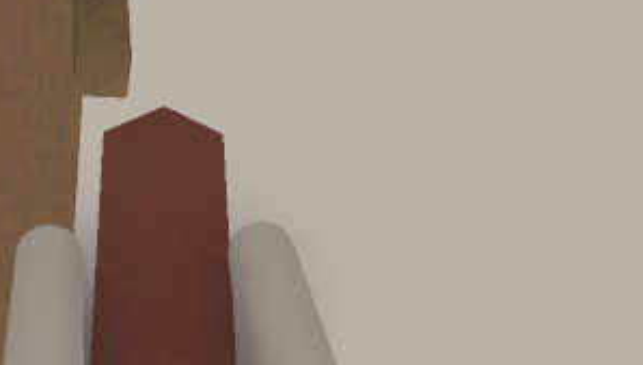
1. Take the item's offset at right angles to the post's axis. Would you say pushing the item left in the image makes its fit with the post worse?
No

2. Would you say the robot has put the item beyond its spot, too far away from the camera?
Yes

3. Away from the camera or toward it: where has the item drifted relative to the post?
Away from it

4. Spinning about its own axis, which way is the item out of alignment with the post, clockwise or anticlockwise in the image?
It's out anticlockwise.

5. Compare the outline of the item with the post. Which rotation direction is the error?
Counterclockwise

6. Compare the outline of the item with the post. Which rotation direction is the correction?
Clockwise

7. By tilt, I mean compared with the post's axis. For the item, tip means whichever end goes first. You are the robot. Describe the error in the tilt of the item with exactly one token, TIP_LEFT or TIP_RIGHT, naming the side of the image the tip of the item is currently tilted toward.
TIP_RIGHT

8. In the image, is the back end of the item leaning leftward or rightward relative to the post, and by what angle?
Leftward, 3°

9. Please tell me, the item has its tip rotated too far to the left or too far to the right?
Too far to the right.
